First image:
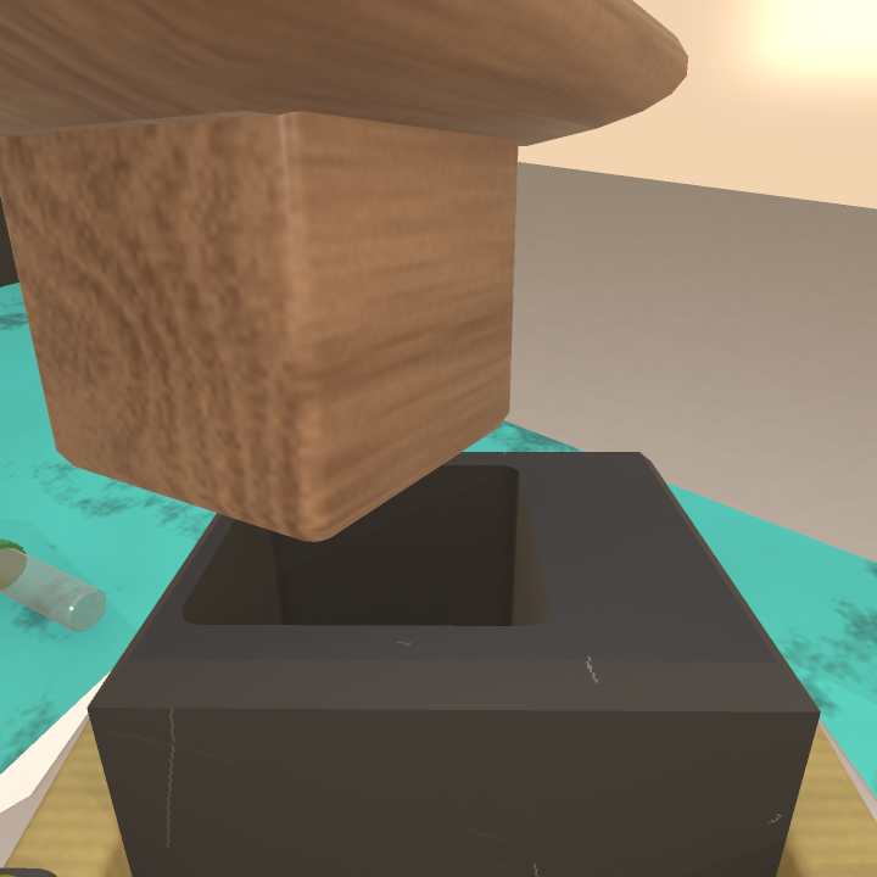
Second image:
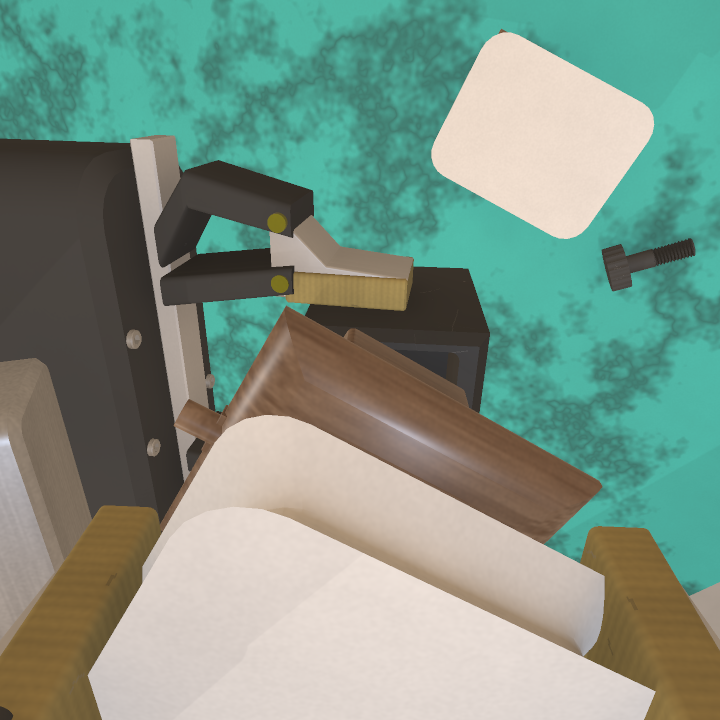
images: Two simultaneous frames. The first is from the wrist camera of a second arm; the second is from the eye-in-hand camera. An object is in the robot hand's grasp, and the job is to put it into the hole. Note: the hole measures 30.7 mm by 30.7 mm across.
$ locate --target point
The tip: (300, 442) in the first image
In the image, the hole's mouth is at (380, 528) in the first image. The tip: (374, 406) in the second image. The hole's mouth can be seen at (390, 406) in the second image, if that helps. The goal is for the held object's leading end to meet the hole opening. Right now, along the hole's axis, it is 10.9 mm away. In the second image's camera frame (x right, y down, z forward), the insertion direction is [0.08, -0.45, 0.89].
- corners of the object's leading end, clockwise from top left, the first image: (65, 463), (291, 385), (504, 424), (318, 545)
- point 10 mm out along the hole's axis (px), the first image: (376, 437)
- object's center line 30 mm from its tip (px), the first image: (269, 67)
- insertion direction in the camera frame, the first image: [0.01, 0.93, 0.38]
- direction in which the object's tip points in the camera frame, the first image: [0.01, 0.94, 0.35]
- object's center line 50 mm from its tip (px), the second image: (368, 594)
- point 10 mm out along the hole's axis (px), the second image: (389, 429)
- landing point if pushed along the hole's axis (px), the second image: (377, 382)
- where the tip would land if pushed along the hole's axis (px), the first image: (310, 546)
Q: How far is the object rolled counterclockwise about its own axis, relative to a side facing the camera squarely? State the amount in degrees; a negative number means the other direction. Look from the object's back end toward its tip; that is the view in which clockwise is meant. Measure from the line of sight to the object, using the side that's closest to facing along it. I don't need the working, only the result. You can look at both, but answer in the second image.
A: -30
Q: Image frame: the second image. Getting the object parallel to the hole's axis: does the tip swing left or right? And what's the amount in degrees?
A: right, 2°
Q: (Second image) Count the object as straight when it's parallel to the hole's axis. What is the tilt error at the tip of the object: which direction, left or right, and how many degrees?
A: Left, 2°
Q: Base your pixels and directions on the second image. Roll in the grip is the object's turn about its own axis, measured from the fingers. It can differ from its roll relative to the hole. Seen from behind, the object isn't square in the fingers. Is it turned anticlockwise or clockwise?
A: clockwise
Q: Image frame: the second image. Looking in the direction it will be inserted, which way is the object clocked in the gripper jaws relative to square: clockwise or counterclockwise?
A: Clockwise
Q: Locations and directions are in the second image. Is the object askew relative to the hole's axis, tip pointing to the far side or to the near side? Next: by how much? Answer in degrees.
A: 0°
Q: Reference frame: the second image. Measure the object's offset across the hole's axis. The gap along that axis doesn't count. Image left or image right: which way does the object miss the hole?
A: Image left
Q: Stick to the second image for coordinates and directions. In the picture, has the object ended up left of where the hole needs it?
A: Yes
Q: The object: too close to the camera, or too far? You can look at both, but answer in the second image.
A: Too close
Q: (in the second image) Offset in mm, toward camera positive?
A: 6.3 mm
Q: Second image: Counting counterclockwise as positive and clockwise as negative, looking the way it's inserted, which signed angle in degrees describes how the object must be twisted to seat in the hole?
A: 30°
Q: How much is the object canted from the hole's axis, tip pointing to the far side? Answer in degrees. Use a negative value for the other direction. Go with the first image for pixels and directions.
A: -2
